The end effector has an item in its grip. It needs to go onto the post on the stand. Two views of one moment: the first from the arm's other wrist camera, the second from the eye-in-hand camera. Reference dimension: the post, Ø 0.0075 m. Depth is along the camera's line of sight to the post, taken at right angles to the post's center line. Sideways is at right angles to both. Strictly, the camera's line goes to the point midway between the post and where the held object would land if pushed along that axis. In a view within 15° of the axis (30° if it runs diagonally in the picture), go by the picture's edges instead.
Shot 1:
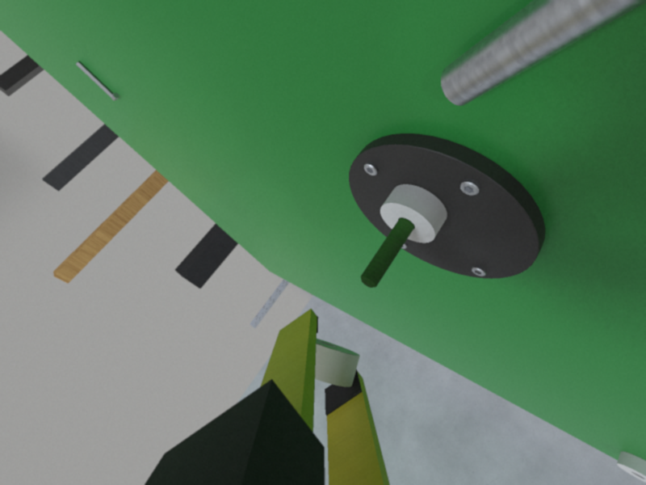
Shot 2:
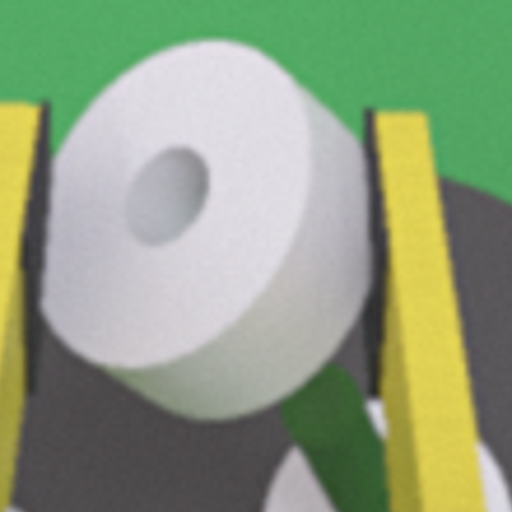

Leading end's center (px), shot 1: [327, 343]
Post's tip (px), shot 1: [366, 284]
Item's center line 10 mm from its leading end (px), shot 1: [318, 371]
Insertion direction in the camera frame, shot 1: [0.57, -0.77, 0.28]
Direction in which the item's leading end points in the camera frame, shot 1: [0.30, -0.93, 0.22]
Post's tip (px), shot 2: [317, 397]
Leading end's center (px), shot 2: [242, 252]
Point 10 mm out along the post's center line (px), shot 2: [291, 349]
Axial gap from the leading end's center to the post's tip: 27 mm
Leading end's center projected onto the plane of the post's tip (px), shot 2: [318, 397]
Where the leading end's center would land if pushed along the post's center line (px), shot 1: [366, 284]

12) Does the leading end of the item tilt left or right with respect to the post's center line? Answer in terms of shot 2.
Right

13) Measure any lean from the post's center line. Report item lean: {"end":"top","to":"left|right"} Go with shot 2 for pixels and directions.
{"end":"top","to":"left"}

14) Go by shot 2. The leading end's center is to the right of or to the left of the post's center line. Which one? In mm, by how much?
0 mm

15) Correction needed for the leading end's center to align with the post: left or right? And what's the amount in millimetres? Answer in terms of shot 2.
0 mm

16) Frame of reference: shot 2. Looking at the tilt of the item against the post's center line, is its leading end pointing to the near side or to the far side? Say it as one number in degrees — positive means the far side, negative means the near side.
-8

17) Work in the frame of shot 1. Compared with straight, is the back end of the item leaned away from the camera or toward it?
Away from the camera

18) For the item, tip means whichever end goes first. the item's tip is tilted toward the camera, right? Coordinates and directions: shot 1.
yes
